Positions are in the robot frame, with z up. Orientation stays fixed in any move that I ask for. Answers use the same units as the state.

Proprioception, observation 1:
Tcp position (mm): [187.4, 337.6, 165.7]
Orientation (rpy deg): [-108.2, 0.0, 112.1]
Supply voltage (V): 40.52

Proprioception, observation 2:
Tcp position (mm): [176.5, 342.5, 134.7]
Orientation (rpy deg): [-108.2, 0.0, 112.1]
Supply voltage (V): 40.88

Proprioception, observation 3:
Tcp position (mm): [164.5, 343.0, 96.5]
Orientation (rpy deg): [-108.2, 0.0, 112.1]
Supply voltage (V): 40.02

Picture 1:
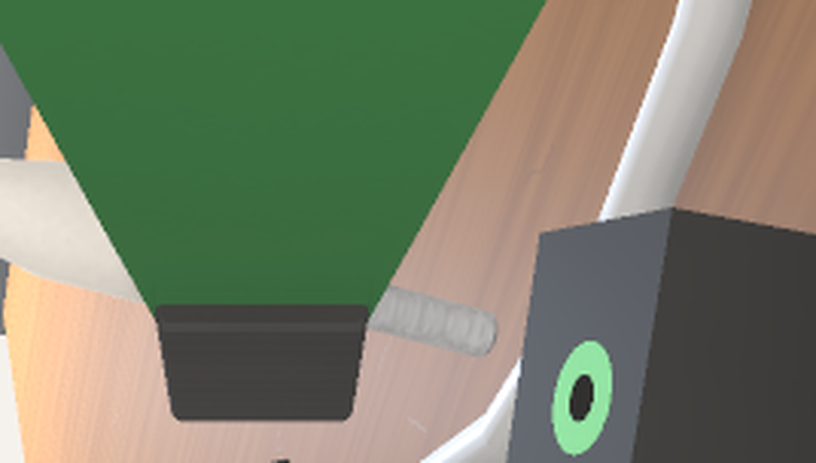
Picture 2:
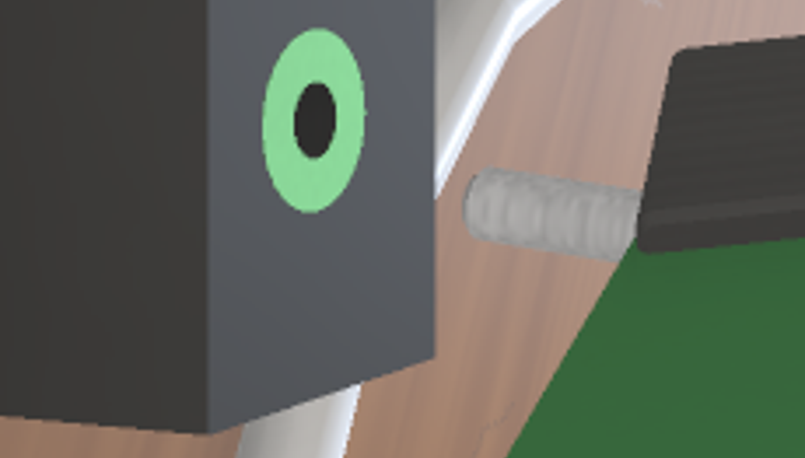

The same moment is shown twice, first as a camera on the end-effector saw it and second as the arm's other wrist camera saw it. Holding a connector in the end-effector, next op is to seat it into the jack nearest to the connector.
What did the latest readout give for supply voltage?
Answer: 40.02 V

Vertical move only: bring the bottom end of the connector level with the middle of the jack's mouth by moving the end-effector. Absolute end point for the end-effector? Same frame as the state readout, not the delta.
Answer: [164.5, 343.0, 88.0]

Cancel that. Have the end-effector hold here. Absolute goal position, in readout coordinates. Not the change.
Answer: [164.5, 343.0, 96.5]
